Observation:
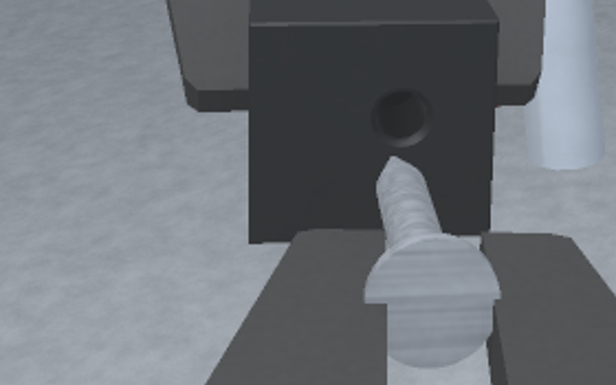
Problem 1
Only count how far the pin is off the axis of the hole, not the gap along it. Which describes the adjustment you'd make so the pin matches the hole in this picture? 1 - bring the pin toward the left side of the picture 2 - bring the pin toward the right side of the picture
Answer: 2
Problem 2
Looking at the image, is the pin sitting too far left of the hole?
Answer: Yes
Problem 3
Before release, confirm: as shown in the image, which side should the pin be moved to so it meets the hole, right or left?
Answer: Right
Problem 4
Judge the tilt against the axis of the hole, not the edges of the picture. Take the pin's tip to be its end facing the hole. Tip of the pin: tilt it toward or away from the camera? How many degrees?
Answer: Toward, 4°
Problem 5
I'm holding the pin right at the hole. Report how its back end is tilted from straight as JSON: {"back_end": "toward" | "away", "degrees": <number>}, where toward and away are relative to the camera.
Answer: {"back_end": "toward", "degrees": 4}
